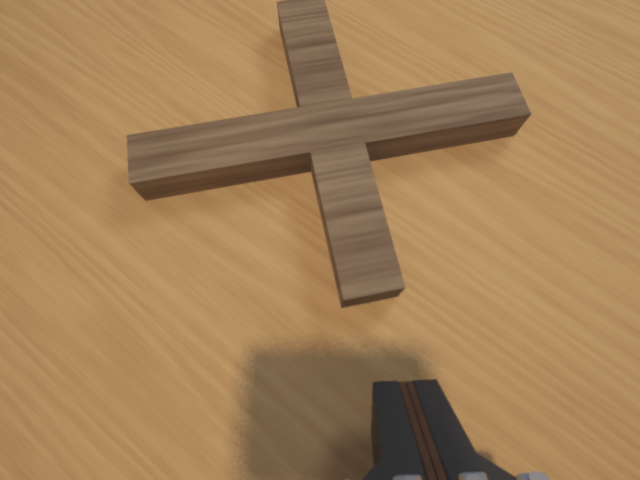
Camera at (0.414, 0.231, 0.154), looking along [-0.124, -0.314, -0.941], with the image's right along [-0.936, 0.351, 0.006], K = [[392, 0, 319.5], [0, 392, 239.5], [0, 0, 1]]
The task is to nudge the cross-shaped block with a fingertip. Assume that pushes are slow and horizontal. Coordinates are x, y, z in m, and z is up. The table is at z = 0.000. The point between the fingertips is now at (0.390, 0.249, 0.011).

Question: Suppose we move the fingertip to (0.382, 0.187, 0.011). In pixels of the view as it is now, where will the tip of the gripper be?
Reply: (355, 237)

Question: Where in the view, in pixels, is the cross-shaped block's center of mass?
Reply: (331, 135)

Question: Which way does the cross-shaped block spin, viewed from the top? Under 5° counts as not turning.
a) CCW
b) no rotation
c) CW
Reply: b

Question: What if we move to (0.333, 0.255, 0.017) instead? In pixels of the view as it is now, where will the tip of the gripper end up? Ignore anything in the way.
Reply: (570, 362)

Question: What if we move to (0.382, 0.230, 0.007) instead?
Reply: (399, 346)

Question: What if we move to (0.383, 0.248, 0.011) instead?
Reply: (421, 398)

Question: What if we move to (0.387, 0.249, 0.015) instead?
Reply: (415, 404)

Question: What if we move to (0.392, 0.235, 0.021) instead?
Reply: (385, 369)
